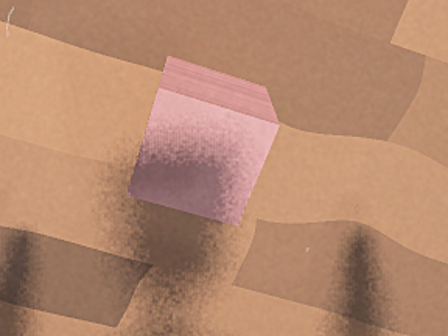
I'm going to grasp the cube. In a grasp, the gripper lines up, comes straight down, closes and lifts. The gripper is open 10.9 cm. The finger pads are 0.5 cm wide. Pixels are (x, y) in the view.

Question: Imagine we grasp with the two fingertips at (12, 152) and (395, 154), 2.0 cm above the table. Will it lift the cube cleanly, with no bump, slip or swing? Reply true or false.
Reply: true
